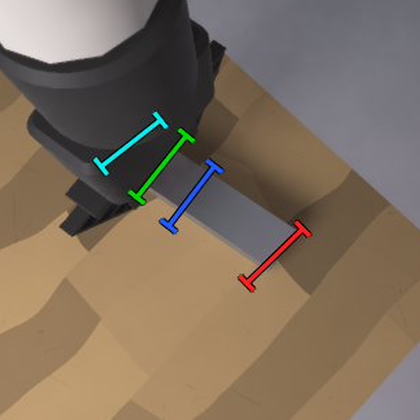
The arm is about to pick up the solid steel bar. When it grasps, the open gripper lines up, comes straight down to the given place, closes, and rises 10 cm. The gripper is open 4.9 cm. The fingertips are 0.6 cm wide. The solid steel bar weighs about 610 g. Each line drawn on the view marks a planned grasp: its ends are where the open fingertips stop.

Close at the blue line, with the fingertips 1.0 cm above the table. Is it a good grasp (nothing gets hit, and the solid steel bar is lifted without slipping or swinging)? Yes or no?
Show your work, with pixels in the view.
Open fingertips: (168, 226) and (214, 166)
Way in: clear.
The fingers overlap it by 1.0 cm from their tips.
Width at the pads: 2.9 cm
Once gripped, the pads press on it head-on.
Weight: about 610 g
Center of mass: (195, 193), 0.1 cm horizontally from the middle of where it's gripped
The pads can hold that.
Answer: Yes
